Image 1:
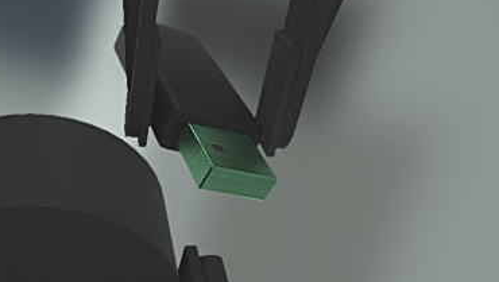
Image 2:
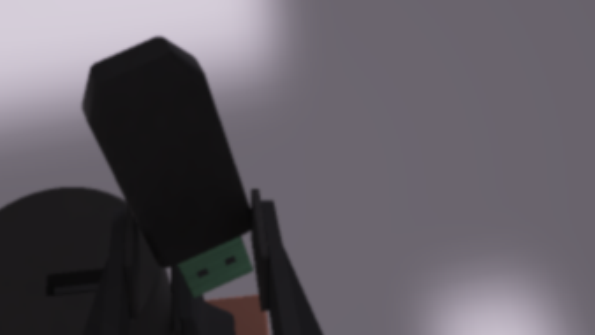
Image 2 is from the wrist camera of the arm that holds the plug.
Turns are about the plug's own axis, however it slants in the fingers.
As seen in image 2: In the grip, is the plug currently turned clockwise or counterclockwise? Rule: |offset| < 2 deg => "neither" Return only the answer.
counterclockwise
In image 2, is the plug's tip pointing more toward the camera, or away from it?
away
